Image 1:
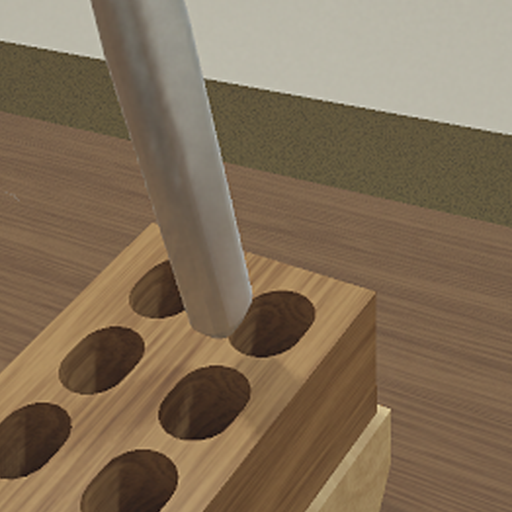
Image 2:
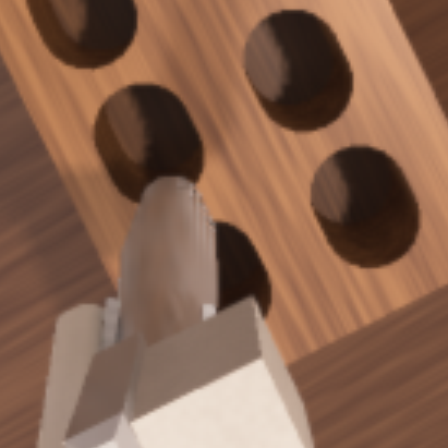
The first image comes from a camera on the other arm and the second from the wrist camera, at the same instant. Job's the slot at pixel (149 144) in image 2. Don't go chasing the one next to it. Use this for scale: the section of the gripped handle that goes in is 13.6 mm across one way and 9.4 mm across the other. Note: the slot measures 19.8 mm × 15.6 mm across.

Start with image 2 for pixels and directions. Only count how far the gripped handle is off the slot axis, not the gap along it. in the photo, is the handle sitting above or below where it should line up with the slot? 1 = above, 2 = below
2
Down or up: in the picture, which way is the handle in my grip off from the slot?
down
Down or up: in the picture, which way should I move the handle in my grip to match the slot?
up
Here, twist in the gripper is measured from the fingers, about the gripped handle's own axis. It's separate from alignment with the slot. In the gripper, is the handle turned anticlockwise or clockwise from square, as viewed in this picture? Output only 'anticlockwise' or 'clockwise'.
anticlockwise
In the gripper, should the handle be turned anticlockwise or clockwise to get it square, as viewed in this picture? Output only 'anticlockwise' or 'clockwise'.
clockwise
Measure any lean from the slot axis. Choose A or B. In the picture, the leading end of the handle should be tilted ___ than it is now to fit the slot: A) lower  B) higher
B
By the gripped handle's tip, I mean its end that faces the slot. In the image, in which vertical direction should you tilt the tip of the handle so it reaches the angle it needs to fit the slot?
Up
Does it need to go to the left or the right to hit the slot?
left
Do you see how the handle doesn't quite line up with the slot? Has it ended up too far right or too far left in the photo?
It's ended up too far right.
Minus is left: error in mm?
5 mm
